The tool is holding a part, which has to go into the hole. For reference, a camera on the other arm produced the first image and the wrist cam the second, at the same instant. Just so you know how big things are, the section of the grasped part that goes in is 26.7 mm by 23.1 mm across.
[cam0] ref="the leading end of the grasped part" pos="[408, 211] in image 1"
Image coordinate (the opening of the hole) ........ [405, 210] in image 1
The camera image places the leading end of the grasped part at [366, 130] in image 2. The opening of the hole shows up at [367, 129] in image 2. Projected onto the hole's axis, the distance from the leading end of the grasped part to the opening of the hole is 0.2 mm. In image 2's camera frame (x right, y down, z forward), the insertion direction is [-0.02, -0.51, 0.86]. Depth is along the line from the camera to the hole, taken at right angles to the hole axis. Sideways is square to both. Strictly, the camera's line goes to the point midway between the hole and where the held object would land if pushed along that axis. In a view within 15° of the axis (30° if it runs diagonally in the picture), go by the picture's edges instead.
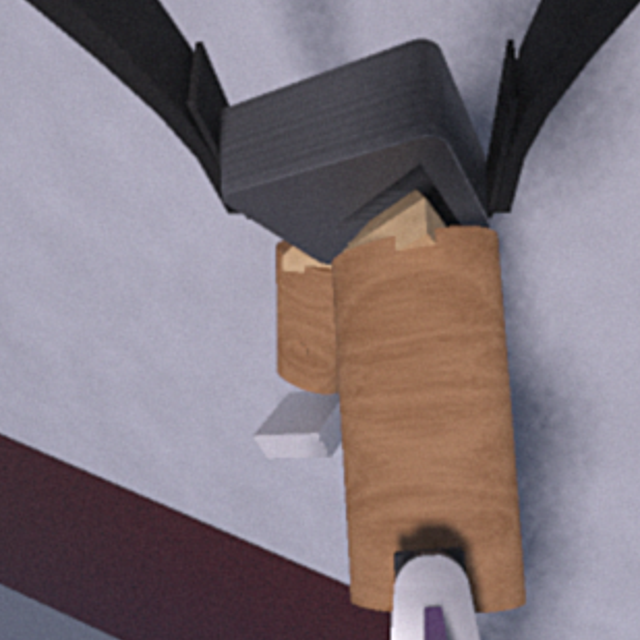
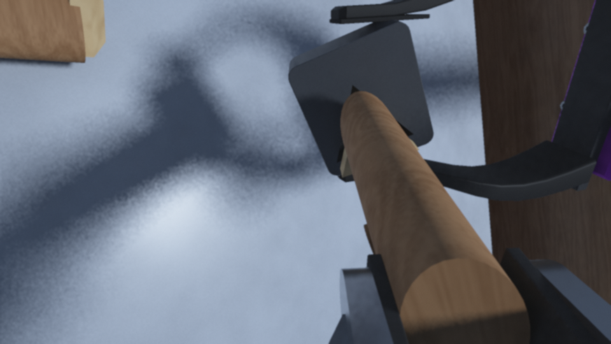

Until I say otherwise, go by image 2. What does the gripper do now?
It's lined up and straight, so guide it straight in.
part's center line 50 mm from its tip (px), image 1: [425, 457]
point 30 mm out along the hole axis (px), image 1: [415, 356]
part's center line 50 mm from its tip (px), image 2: [409, 220]
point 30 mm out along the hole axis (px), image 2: [388, 172]
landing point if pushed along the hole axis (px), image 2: [366, 130]
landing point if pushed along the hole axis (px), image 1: [408, 211]
